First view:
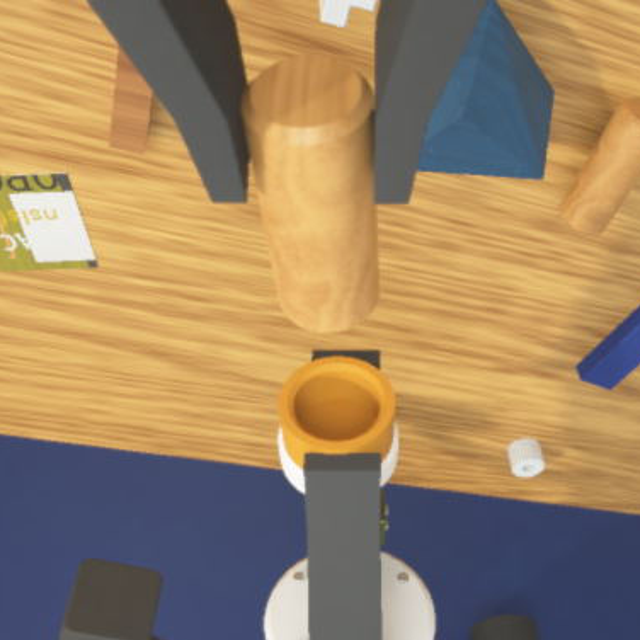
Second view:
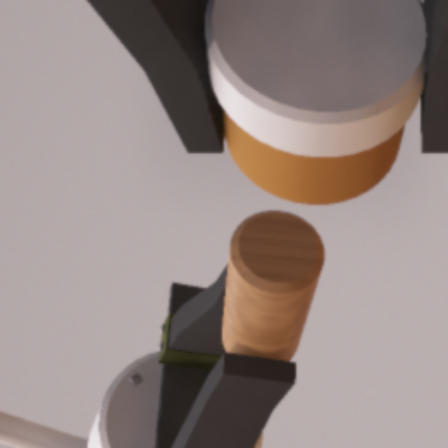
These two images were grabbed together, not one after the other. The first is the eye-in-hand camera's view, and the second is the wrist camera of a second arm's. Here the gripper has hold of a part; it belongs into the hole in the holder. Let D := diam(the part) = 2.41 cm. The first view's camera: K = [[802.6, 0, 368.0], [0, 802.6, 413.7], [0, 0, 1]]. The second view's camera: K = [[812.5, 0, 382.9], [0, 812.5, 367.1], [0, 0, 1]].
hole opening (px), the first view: [336, 401]
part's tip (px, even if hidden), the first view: [329, 297]
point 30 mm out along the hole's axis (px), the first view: [333, 331]
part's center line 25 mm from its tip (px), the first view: [321, 222]
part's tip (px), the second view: [278, 247]
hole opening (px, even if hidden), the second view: [313, 128]
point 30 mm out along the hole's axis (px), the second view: [308, 208]
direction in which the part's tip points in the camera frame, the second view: [0.21, -0.37, -0.91]
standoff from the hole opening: 49.3 mm
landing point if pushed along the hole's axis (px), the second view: [279, 125]
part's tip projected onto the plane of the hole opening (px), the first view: [335, 419]
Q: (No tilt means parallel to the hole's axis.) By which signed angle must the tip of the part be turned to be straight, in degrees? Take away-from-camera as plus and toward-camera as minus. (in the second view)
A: -2°
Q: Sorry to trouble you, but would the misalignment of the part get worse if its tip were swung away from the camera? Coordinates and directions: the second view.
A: Yes
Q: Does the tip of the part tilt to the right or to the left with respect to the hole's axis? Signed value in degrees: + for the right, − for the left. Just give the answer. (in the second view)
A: 5
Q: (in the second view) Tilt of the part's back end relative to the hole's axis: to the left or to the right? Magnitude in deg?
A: 5° left
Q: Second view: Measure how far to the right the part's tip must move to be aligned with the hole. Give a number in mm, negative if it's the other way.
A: 6.7
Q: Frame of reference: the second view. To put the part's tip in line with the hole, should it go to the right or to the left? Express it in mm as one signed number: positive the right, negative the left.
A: 6.7
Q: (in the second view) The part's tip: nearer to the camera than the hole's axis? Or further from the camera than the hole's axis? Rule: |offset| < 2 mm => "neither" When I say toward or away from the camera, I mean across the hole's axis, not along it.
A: neither
